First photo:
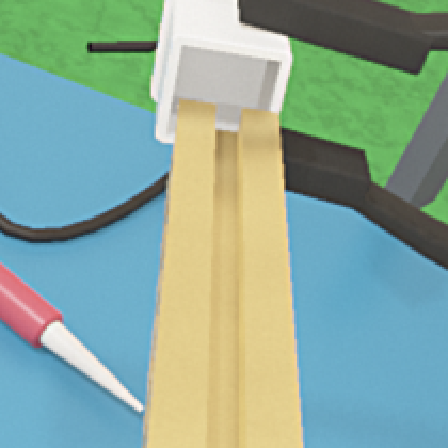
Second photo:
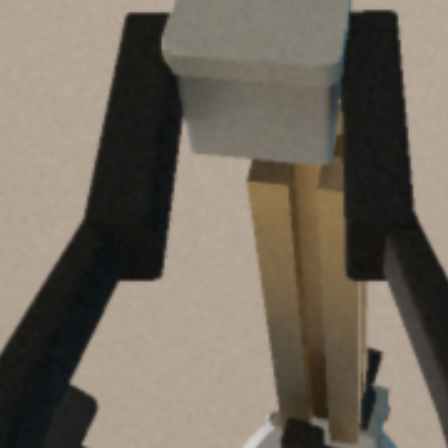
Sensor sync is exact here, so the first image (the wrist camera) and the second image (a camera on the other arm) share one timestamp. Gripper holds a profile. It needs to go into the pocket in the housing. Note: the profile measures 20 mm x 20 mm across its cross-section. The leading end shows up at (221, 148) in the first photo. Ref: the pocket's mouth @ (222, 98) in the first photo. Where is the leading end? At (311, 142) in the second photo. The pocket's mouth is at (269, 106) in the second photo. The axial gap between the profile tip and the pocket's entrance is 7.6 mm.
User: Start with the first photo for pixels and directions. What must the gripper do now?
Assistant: Tilt the profile's rear end 2° right, pivoting on its leading end. Shift the profile 0.8 mm right and 7.6 mm towards the camera. Then push it straight in.
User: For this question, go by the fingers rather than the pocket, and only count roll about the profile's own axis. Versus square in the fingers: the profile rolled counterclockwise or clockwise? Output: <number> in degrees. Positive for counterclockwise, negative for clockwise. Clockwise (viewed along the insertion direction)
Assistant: -9
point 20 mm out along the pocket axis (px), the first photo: (225, 144)
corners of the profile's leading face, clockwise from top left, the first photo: (179, 98), (278, 112), (261, 196), (167, 183)
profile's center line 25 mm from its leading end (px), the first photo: (220, 214)
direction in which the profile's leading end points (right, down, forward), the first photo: [0.00, -0.57, 0.82]
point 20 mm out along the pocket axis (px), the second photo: (273, 176)
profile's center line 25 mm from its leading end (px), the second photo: (315, 219)
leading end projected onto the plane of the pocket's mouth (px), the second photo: (310, 114)
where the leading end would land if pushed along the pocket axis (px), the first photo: (220, 131)
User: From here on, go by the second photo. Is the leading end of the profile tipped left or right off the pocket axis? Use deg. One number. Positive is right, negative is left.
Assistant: -1
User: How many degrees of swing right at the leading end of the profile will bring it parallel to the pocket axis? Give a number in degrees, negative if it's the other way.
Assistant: 1
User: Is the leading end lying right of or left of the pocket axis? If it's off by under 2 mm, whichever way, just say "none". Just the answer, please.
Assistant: right
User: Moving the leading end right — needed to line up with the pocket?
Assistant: no
